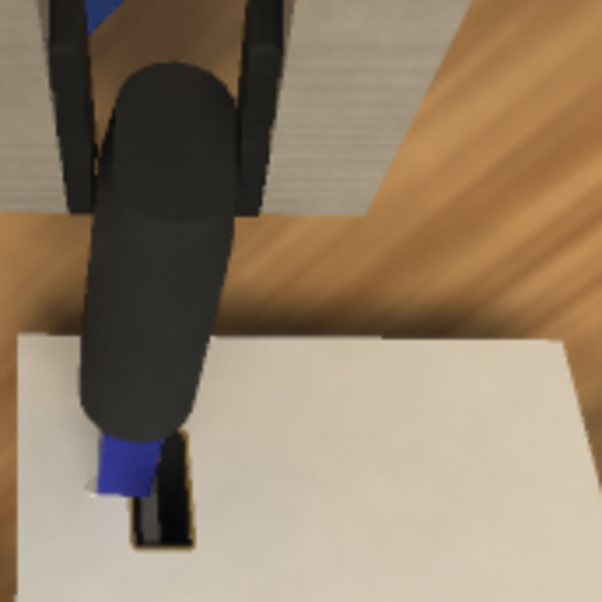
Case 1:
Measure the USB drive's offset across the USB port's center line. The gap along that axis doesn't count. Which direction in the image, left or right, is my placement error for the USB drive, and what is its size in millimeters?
Left, 3.3 mm

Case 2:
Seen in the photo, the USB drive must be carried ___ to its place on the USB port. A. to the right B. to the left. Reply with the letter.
A

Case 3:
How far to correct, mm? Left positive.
-3.3 mm

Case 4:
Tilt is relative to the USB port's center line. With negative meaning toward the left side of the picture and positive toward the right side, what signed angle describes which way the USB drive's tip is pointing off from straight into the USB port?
-2°

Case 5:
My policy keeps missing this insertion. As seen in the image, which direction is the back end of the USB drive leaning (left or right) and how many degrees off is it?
Right, 2 degrees

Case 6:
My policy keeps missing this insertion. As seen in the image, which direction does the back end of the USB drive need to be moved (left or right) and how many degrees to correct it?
Left, 2 degrees

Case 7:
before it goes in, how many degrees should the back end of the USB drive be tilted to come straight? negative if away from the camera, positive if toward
-12°

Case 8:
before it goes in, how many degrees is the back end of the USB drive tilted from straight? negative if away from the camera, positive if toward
+12°

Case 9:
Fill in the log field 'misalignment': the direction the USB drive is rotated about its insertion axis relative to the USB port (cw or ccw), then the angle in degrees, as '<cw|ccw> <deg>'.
cw 3

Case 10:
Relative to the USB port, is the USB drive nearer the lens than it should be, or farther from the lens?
Farther

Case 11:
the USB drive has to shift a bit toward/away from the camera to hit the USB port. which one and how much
toward, 3.7 mm
